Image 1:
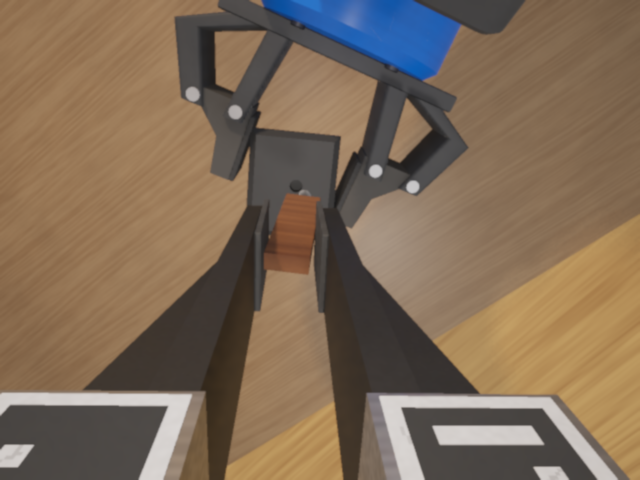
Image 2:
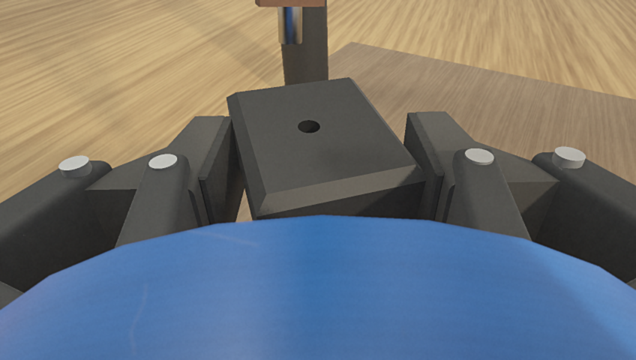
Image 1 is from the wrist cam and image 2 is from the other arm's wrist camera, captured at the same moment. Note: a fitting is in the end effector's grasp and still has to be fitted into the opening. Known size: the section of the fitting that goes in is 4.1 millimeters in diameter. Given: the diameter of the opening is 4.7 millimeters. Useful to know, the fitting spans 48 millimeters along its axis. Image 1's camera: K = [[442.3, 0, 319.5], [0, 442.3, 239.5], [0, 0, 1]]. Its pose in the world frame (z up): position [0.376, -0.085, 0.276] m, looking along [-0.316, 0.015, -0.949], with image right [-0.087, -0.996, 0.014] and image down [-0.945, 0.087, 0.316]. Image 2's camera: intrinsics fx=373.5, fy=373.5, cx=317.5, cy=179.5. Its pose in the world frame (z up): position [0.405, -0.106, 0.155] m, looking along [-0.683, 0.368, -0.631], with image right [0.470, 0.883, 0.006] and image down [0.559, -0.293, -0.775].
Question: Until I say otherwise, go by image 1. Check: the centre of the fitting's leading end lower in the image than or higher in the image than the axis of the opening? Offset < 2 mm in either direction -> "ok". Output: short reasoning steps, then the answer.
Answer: Leading end at [304, 195], opening at [296, 186]
Gap along the axis ≈ 17.9 mm
Pushed straight in, it lands at [305, 188]
Its miss has a component of 2.4 px toward the bottom of the picture
Scale that way ≈ 2.71 px/mm
Offset = 2.4 / 2.71 = 0.9 mm
=> ok

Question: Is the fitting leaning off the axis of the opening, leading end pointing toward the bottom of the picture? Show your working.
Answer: Leading end at [304, 195]
30 mm back along its center line: [294, 232]
If it were straight, that would be at [303, 212]
The difference has a component of 20.6 px toward the bottom of the picture
At about 3.68 px/mm, that's 20.6 / 3.68 = 5.6 mm
Its tail end leans asin(5.6 / 30) = 11° that way, so its leading end points toward the top of the picture
=> No

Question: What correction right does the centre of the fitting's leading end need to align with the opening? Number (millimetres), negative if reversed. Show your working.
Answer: Leading end at [304, 195], opening at [296, 186]
Gap along the axis ≈ 17.9 mm
Pushed straight in, it lands at [305, 188]
Its miss has a component of 8.9 px right
Scale that way ≈ 2.72 px/mm
Offset = 8.9 / 2.72 = 3.3 mm
=> -3.3

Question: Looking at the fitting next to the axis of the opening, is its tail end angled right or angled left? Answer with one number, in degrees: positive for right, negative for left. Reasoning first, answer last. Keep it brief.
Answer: Leading end at [304, 195]
30 mm back along its center line: [294, 232]
If it were straight, that would be at [303, 212]
The difference has a component of 9.3 px left
At about 3.76 px/mm, that's 9.3 / 3.76 = 2.5 mm
Its tail end leans asin(2.5 / 30) = 5° that way, so its leading end points right
=> -5

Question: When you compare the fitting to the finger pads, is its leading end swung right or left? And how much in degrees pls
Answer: 6° right
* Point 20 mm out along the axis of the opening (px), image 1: [294, 194]
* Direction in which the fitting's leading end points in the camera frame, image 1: [0.06, -0.42, 0.90]
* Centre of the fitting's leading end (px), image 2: [290, 42]
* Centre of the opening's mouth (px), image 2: [309, 126]
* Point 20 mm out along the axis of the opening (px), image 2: [309, 29]
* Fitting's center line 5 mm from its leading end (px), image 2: [289, 11]
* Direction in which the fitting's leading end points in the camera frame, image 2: [-0.03, 0.85, 0.52]
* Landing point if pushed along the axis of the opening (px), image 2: [292, 127]
